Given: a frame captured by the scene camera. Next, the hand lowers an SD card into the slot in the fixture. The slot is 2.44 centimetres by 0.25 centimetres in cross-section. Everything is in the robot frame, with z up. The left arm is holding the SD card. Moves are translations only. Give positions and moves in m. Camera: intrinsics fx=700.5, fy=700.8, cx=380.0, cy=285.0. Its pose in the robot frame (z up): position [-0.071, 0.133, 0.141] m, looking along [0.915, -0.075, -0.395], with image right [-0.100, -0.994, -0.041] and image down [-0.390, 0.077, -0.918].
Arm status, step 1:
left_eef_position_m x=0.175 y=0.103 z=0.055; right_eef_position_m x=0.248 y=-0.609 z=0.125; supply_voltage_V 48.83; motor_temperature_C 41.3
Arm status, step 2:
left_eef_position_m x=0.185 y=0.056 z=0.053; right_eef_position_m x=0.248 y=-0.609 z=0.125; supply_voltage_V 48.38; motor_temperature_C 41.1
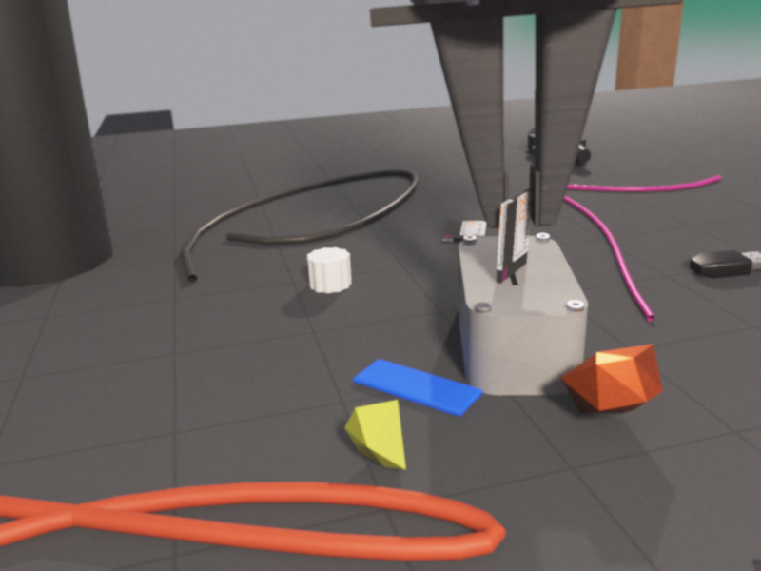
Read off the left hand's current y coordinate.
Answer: 0.056 m
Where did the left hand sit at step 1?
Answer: x=0.175 y=0.103 z=0.055
